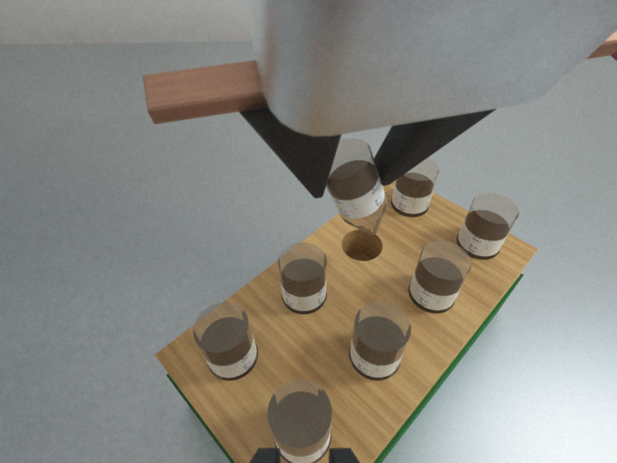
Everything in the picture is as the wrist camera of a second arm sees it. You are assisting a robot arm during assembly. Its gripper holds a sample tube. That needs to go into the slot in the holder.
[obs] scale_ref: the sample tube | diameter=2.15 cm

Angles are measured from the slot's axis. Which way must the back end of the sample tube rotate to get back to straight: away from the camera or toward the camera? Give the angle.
Away from the camera, 9°
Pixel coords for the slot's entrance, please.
(361, 244)
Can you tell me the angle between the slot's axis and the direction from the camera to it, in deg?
40
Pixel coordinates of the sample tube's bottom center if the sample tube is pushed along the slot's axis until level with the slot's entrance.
(367, 259)
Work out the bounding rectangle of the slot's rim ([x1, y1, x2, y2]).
[341, 229, 382, 260]
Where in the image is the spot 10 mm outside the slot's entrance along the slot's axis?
(363, 232)
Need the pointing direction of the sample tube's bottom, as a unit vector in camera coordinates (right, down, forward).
[0.36, 0.56, 0.75]
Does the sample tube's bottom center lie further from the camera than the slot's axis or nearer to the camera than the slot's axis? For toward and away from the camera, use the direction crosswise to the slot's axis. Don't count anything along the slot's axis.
nearer
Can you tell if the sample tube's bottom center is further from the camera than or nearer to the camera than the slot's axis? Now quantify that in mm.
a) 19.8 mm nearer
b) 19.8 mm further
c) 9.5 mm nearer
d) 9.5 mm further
c
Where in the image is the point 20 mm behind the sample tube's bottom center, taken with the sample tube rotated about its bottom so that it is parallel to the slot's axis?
(377, 200)
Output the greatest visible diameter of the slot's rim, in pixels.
41
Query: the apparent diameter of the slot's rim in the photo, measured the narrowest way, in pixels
31
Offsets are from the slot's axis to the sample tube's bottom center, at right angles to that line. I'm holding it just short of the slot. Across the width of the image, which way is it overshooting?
To the right.
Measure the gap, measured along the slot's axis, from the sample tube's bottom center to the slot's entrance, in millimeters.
23.0
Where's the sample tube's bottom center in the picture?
(372, 230)
